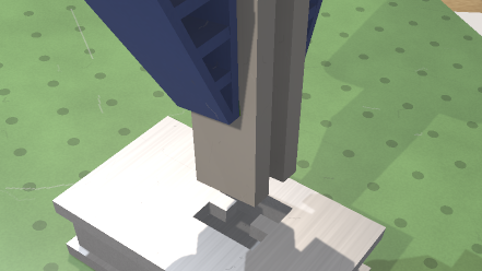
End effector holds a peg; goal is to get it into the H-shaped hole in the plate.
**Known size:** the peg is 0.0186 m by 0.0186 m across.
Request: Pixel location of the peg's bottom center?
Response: (246, 176)
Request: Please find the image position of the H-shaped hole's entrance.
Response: (243, 212)
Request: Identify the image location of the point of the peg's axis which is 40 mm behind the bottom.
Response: (246, 13)
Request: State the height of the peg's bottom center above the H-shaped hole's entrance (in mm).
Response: 12.2 mm
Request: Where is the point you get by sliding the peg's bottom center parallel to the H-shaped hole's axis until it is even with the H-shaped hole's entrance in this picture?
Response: (244, 209)
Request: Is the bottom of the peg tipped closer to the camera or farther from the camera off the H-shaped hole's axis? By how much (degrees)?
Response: closer, 6.0°
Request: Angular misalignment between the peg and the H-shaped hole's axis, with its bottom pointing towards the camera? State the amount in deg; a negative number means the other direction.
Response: 6.0
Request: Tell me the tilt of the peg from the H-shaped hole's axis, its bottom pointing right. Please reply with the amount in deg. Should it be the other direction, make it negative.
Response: 3.2
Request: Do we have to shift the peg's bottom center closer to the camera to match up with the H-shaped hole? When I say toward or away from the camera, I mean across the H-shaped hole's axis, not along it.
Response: yes
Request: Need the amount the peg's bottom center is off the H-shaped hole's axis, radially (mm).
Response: 1.2 mm
